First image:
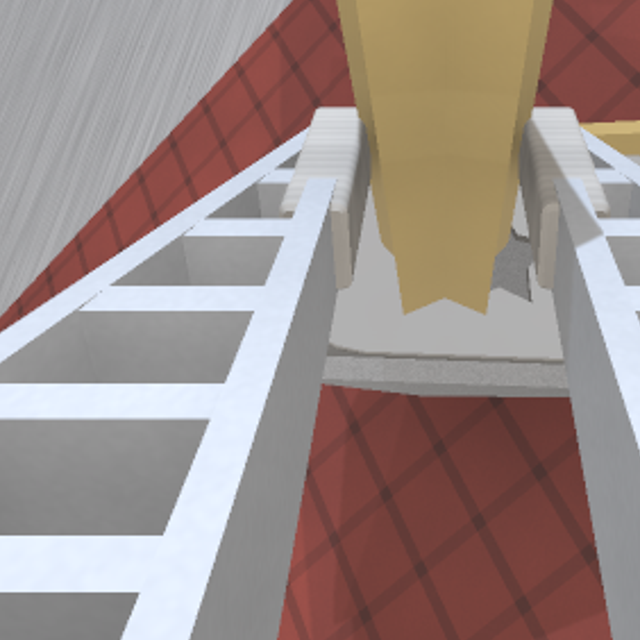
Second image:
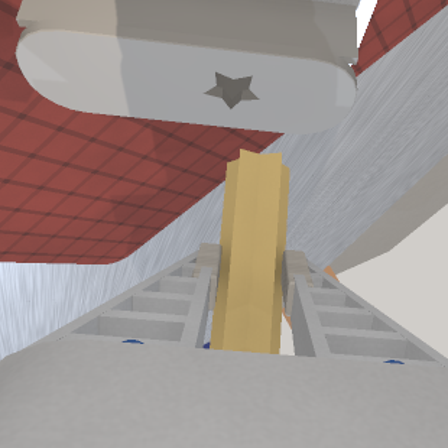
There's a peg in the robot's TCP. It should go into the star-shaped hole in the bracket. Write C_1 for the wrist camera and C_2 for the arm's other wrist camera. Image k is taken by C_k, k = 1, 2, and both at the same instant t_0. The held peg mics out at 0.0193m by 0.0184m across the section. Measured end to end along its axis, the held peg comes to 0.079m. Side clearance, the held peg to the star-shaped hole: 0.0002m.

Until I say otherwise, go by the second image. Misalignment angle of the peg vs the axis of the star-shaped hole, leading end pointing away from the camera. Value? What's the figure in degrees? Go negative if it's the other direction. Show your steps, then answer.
If it were straight, the peg would be seen about 58° from end-on
It's seen about 67° from end-on
Its tail end leans 67 - 58 = 9° away from the camera, so its leading end points toward the camera
Answer: -9
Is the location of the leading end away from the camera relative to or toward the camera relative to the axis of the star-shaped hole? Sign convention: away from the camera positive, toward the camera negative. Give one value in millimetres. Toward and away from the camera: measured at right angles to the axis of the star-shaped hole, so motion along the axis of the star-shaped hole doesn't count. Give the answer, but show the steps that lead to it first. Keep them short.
The second image: leading end at (259, 161), star-shaped hole at (232, 90)
The first image: leading end at (444, 261), star-shaped hole at (499, 257)
Let g be the gap along the axis, d the offset away from the second image's camera, and s the offset to the right in the second image
s ≈ 10.3 mm
In the second image it looks 19.7 mm out along the axis: 0.77 g + 0.63 d - 0.02 s = 19.7
In the first image it looks -2.8 mm out along the axis: 0.23 g + 0.94 d - 0.27 s = -2.8
Solving: g = 32.3 mm, d = -7.9 mm
Answer: -7.9
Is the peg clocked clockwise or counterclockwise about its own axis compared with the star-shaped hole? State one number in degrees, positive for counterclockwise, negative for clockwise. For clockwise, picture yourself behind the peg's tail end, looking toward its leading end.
2
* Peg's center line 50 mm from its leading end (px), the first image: (444, 64)
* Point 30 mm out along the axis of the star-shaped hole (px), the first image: (511, 214)
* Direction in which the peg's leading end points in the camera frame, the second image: [0.07, -0.96, 0.28]
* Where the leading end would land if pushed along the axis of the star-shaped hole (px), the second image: (264, 77)
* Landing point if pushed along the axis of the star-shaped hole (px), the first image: (446, 299)
